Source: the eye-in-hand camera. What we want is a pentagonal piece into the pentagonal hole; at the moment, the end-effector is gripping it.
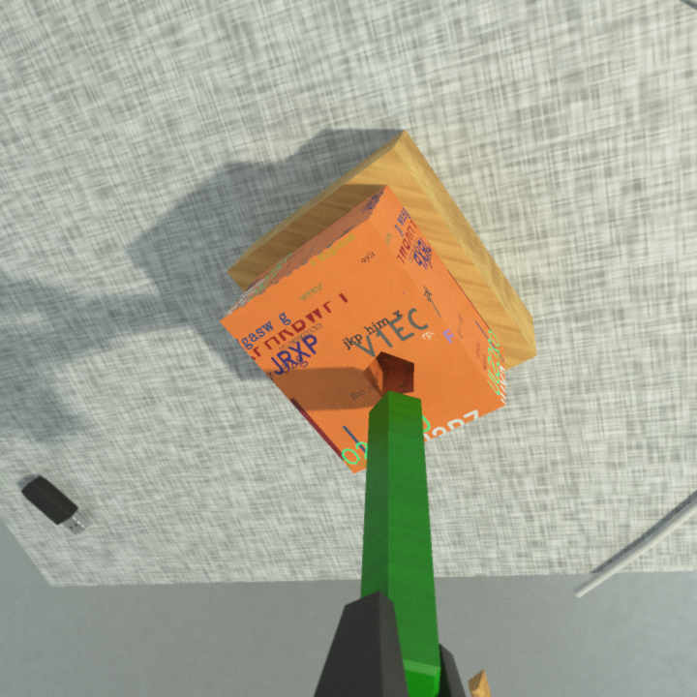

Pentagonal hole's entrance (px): [390, 375]
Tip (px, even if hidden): [397, 409]
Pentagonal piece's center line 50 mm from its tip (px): [399, 541]
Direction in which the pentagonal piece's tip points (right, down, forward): [0.06, -0.54, 0.84]
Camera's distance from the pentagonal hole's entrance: 19.3 cm
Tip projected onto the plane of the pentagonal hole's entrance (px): [402, 389]
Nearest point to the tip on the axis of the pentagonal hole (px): [384, 395]
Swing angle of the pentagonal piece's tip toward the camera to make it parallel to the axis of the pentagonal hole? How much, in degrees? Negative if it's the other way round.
0
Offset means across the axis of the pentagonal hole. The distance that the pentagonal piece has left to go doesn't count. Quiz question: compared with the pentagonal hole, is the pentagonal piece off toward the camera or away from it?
Away from it
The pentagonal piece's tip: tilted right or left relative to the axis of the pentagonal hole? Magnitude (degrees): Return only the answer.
Left, 9 degrees
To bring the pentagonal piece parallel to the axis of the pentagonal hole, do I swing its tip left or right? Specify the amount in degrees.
Right, 9 degrees
